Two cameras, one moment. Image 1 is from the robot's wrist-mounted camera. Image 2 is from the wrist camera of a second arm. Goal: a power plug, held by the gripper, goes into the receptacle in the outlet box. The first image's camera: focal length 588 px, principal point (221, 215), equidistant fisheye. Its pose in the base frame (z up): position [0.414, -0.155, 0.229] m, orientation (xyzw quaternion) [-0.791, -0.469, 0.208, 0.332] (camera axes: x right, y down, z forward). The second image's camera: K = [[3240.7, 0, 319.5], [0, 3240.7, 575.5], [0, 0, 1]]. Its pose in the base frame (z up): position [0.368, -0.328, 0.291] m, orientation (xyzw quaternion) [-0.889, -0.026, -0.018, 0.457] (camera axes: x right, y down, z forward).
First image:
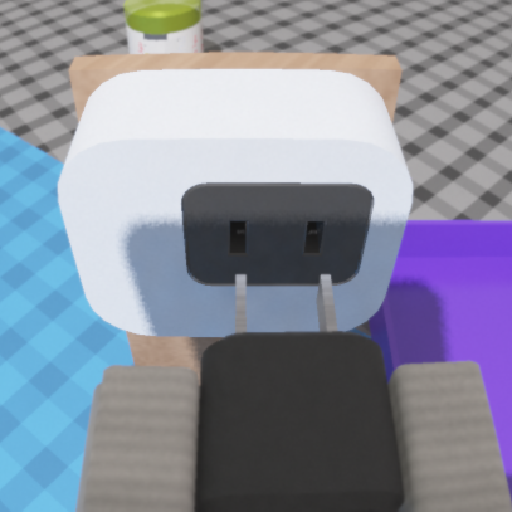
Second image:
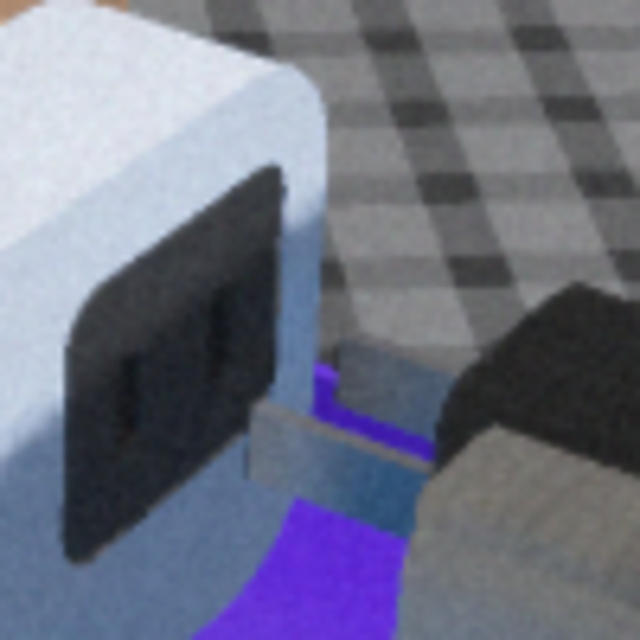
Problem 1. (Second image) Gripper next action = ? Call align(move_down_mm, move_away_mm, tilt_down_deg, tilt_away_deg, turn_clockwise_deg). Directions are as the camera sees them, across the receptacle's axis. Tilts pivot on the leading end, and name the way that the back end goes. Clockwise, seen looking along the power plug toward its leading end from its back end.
align(0.5, -0.2, 0, 0, 0)
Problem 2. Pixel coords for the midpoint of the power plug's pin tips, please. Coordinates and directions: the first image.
(282, 286)
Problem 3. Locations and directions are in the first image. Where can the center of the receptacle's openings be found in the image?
(276, 239)
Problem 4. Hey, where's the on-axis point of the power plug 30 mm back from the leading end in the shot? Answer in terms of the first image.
(291, 471)
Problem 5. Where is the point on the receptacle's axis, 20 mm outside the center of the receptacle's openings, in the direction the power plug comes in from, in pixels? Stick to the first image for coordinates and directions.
(281, 339)
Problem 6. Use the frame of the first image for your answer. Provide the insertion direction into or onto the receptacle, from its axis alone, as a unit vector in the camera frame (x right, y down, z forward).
[0.02, -0.69, 0.72]
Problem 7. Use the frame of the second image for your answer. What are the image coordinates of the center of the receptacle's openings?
(177, 363)
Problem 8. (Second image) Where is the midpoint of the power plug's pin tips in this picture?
(295, 400)
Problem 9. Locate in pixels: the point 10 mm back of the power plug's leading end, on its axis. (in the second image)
(409, 443)
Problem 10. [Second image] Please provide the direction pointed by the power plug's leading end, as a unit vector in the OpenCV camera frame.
[-0.85, -0.34, 0.39]
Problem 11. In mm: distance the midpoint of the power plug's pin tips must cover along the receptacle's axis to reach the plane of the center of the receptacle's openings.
10.4 mm
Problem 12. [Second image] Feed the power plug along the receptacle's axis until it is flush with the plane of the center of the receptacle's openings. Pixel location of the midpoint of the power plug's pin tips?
(180, 357)
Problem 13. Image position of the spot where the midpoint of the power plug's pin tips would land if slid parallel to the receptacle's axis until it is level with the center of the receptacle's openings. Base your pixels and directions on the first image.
(278, 237)
